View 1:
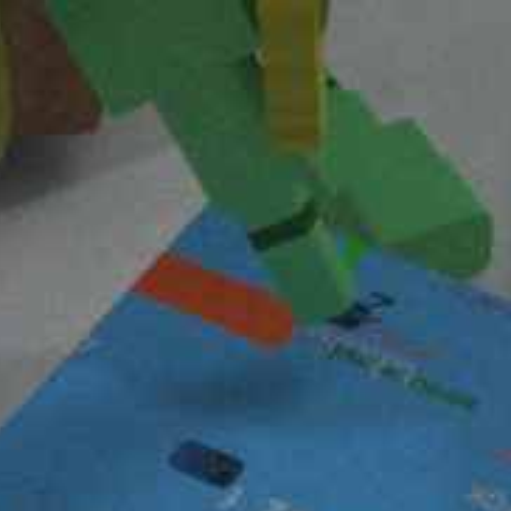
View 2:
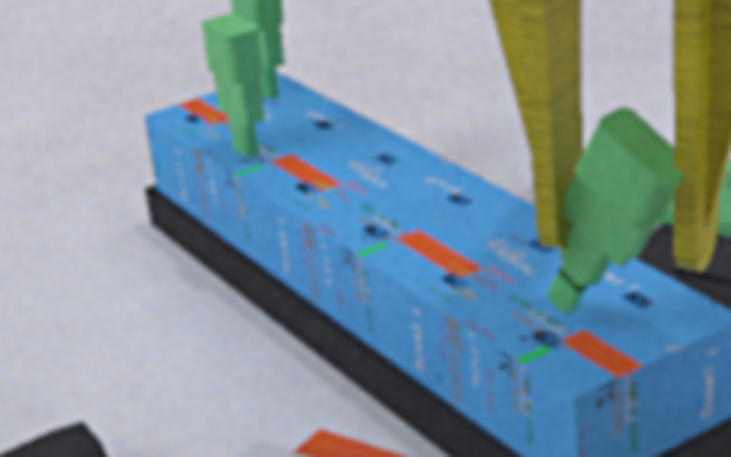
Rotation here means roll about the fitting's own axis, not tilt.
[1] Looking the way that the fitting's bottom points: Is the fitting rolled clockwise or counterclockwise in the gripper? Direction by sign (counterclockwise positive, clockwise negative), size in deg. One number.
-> -21
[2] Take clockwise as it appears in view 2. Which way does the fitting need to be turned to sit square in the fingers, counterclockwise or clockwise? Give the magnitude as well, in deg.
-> 21 degrees counterclockwise
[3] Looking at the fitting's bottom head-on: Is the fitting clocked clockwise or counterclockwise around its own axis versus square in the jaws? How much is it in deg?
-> 21 degrees counterclockwise
